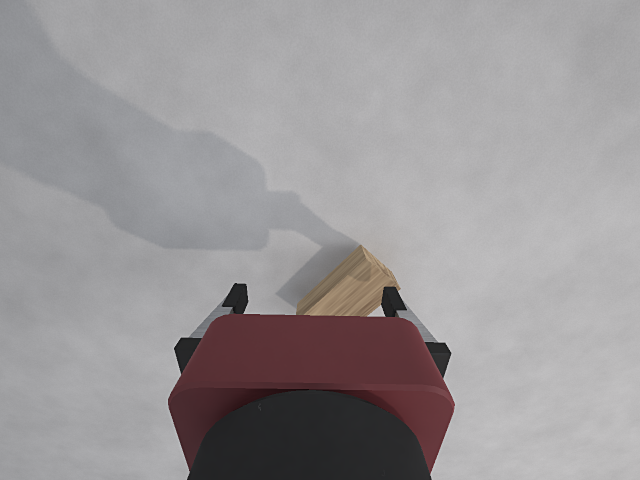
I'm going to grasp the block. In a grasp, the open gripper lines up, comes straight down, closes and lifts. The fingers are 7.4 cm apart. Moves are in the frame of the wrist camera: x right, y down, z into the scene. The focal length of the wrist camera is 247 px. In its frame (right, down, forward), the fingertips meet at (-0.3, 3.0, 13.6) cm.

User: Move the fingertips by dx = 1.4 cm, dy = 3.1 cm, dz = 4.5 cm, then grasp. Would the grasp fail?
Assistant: Yes

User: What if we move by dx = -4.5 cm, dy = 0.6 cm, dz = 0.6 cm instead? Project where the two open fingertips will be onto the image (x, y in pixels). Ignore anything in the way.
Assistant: (172, 301) and (302, 304)

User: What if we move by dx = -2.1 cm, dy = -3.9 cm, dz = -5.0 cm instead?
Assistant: (145, 210) and (359, 216)

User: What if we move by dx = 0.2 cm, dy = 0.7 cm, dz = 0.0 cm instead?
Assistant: (250, 304) and (385, 307)

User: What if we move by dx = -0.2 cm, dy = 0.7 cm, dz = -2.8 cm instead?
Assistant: (223, 323) and (392, 327)

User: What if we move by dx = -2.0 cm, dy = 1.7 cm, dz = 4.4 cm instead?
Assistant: (237, 303) and (338, 305)
